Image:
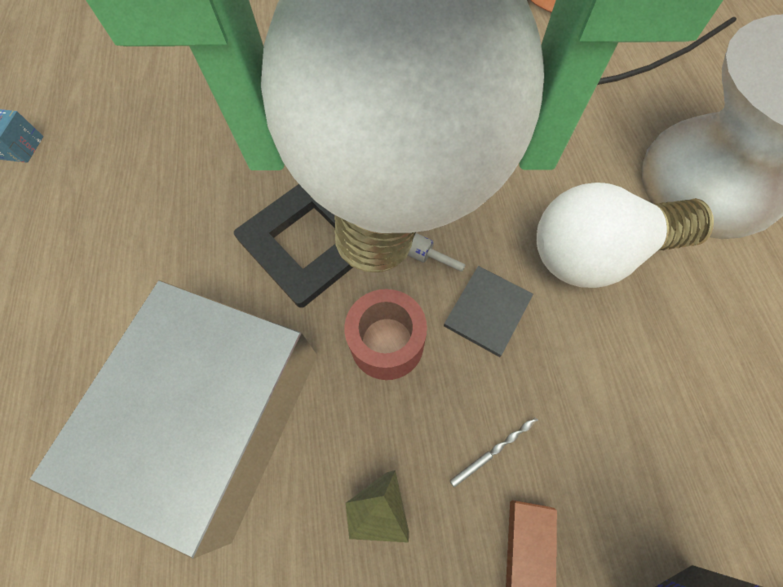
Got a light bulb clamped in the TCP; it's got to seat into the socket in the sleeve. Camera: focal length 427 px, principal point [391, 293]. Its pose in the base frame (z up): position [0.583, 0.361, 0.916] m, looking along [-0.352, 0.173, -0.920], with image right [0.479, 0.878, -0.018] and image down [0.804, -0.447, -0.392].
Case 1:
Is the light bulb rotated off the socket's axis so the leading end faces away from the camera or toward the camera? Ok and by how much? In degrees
1° away

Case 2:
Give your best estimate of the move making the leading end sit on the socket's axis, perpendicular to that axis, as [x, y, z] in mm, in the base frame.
[5.4, -0.7, 0.0]

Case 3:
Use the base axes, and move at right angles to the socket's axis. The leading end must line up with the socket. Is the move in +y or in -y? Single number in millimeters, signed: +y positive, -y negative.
-1

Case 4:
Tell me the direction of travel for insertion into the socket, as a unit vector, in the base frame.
[0.00, 0.00, -1.00]

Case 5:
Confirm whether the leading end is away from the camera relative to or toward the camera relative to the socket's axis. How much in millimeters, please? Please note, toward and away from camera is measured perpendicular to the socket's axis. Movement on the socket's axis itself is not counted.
5 mm away
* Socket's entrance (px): [385, 326]
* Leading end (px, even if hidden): [372, 239]
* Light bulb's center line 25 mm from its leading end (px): [381, 194]
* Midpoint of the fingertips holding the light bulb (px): [401, 148]
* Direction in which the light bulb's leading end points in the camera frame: [-0.14, 0.39, 0.91]
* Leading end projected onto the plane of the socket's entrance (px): [381, 317]
